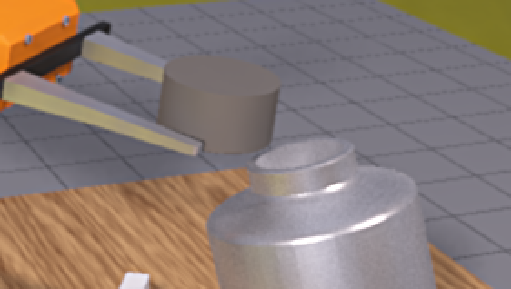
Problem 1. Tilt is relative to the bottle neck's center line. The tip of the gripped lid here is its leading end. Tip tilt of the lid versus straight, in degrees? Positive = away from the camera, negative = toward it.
+8°

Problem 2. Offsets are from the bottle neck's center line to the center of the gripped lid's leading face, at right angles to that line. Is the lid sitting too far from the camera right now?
Yes

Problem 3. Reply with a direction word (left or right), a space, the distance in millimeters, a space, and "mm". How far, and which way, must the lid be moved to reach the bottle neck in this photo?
right 35 mm

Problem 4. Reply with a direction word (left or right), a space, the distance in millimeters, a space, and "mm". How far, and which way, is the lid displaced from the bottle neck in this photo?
left 35 mm

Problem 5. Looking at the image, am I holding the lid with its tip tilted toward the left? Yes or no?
Yes

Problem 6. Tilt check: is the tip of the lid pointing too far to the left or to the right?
left
